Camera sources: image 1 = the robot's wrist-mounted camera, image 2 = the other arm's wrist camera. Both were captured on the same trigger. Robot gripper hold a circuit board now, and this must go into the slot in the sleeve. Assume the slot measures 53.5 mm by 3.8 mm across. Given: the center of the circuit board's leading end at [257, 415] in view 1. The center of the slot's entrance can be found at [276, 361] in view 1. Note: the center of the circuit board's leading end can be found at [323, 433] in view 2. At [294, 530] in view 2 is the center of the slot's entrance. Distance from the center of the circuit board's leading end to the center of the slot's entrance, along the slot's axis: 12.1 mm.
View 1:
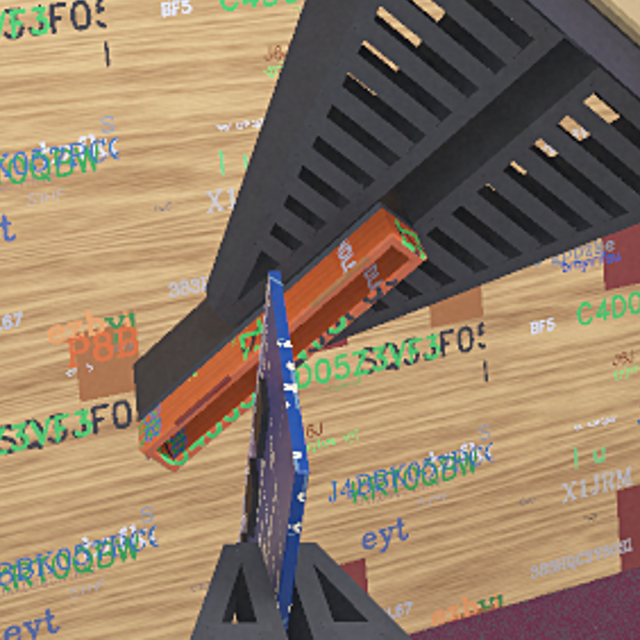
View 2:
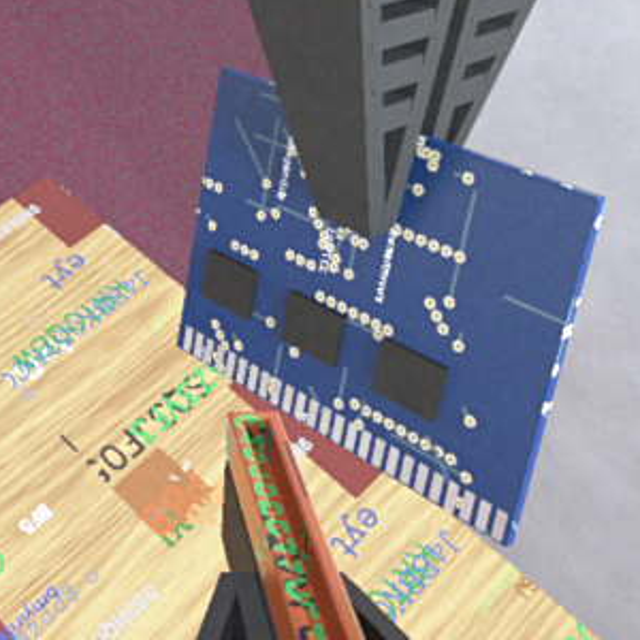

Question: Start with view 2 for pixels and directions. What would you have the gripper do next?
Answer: Swing the circuit board's back end 6 degrees left, pivoting on its leading end. Turn it 38 degrees clockwise, as seen from its back end. Move the circuit board 3 mm left and 4 mm toward the camera. Then guide it straight in.
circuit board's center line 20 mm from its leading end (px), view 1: [267, 511]
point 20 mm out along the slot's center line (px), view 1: [298, 453]
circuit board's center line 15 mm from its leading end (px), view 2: [345, 326]
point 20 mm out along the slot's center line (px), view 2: [305, 390]
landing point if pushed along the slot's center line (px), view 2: [316, 515]
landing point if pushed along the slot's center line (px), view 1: [246, 361]
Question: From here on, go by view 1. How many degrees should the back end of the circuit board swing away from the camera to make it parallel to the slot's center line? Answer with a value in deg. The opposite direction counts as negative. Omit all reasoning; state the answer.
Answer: 5
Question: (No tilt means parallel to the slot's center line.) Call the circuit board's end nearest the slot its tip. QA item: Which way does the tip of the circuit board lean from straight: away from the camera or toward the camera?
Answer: The tip leans 5° away from the camera.
